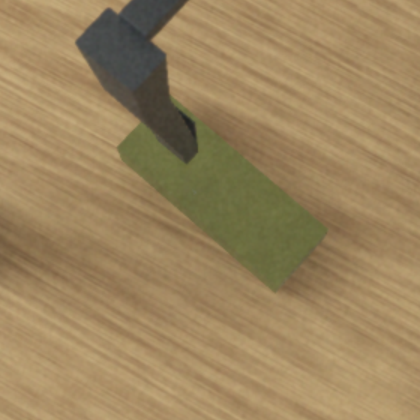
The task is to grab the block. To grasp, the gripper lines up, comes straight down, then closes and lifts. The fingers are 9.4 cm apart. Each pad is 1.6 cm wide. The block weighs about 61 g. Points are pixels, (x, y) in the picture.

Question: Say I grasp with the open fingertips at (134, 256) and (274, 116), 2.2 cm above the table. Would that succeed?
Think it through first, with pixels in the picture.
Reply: Way in: clear.
Between the pads: nothing. They close 0.3 cm short of it.
Answer: No.
